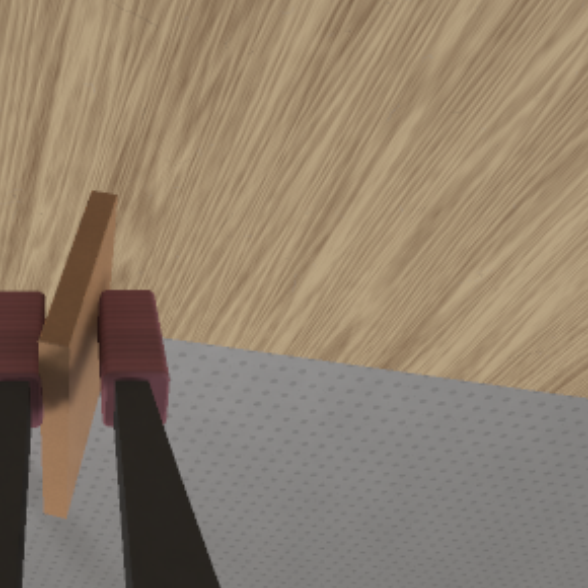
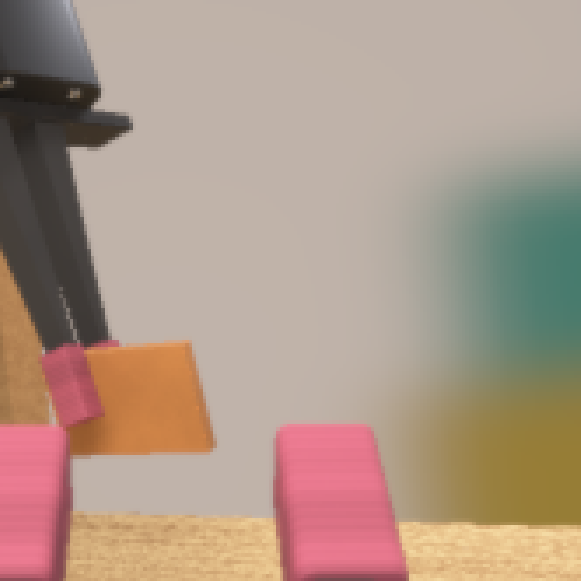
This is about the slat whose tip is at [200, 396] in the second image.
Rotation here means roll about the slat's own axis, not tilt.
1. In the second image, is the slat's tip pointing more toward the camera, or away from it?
toward

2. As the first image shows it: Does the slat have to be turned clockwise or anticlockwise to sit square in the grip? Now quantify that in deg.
14 degrees anticlockwise

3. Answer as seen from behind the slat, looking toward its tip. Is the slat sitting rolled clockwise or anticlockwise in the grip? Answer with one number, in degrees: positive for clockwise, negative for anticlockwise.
14

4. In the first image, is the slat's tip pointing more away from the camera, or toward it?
away

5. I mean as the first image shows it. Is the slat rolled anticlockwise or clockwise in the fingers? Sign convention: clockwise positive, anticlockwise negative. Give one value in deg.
14

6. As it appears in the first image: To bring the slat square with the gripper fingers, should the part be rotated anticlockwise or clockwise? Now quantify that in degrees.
14 degrees anticlockwise
